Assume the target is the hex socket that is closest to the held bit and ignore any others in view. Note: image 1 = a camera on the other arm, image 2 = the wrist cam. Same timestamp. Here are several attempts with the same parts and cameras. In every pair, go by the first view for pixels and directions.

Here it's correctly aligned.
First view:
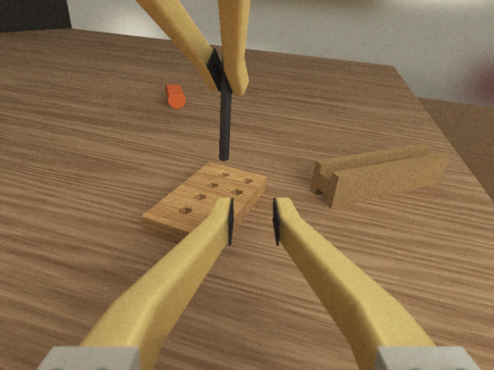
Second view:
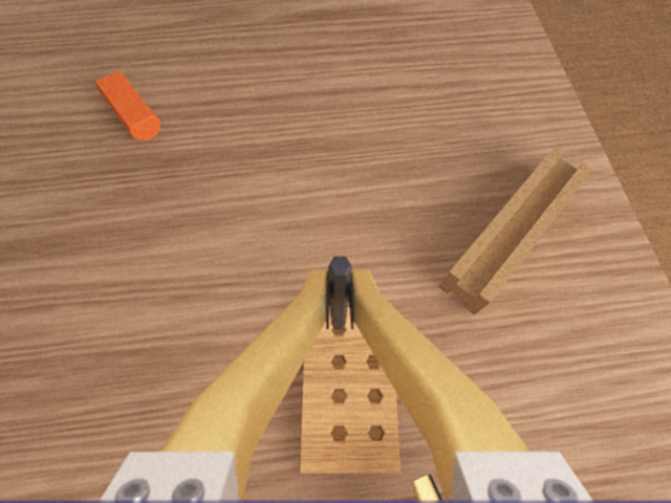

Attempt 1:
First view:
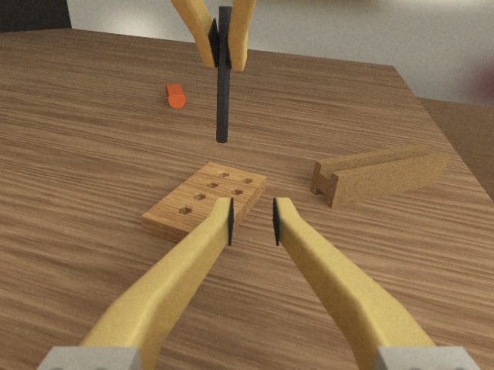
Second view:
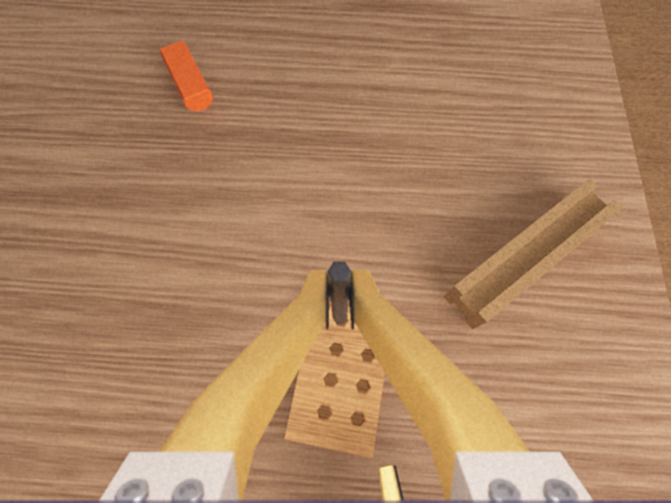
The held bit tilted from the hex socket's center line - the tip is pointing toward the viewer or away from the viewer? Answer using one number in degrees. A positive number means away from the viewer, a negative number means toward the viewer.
0.0
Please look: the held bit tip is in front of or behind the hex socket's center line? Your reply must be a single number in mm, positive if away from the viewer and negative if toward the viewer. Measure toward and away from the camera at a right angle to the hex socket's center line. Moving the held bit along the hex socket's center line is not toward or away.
-3.7
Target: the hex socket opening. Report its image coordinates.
[223, 174]
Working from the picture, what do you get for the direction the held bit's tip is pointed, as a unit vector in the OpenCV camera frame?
[-0.07, 0.86, 0.50]

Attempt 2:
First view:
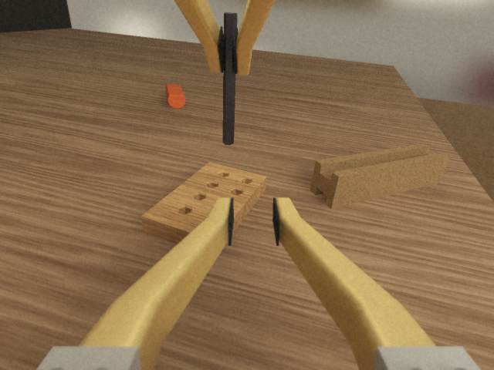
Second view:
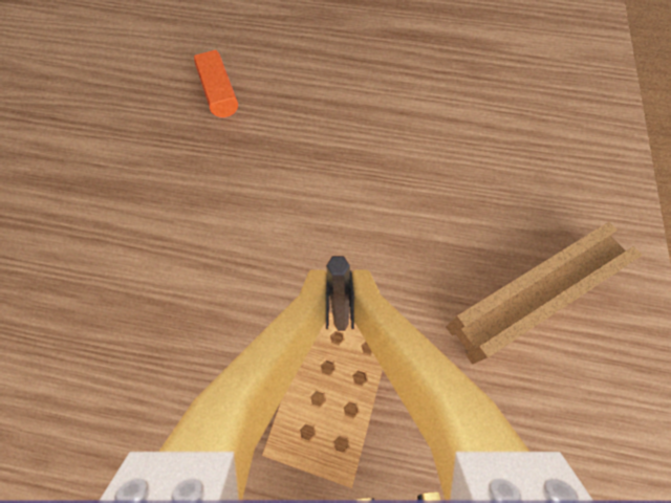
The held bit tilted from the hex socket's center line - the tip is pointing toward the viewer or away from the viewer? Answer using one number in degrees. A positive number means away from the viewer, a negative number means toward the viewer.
-0.5
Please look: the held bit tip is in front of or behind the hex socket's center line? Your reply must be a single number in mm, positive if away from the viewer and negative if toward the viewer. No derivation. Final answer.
1.3
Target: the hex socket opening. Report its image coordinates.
[223, 174]
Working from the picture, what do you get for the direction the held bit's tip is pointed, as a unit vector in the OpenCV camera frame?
[-0.05, 0.87, 0.49]
